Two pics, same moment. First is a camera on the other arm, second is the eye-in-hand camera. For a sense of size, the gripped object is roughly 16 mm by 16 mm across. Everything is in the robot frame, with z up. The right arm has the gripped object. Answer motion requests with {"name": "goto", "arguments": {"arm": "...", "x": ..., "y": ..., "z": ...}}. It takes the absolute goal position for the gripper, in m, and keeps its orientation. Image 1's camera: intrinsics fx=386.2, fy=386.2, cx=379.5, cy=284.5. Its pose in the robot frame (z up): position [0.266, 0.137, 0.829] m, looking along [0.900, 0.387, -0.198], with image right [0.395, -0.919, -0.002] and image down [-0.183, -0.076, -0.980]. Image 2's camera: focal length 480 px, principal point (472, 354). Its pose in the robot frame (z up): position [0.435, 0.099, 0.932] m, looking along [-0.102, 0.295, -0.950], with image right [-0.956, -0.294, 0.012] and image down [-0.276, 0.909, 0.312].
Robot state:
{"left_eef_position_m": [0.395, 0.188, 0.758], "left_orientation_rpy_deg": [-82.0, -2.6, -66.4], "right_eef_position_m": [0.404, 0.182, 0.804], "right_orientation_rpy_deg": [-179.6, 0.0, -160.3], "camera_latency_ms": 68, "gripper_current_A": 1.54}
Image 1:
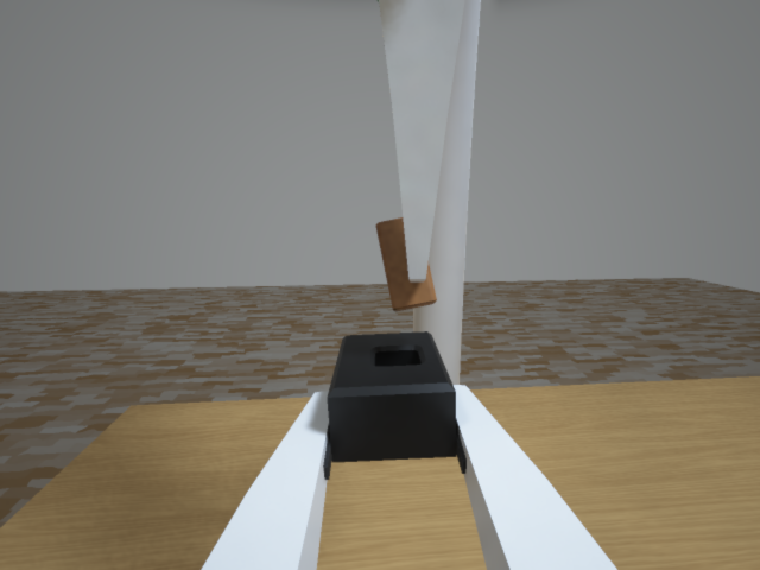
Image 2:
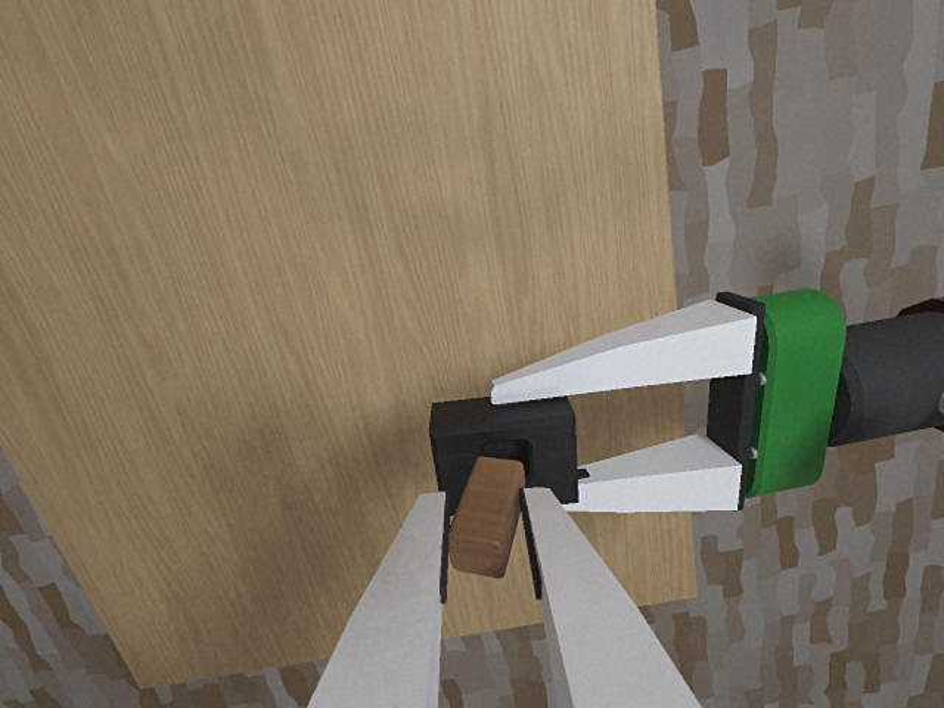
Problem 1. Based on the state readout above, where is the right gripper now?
[0.404, 0.182, 0.804]
